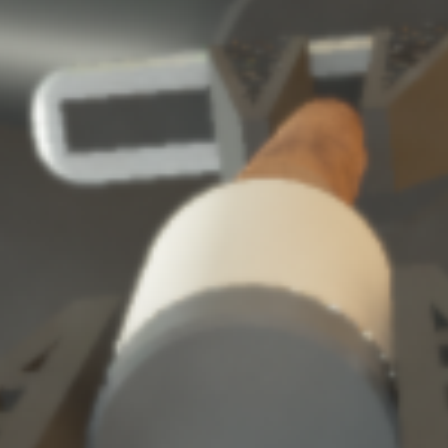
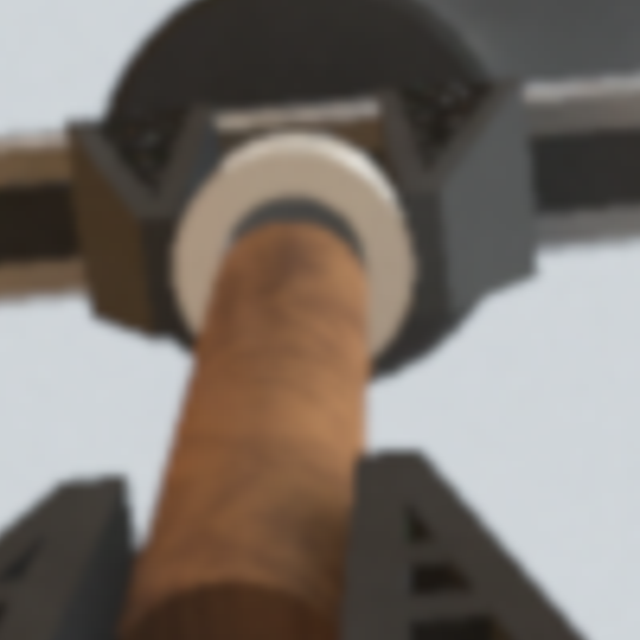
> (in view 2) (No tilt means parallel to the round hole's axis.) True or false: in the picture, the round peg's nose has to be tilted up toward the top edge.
False
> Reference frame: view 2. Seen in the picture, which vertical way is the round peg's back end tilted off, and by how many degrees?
Down, 8°
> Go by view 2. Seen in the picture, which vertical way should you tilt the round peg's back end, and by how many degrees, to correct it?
Up, 8°
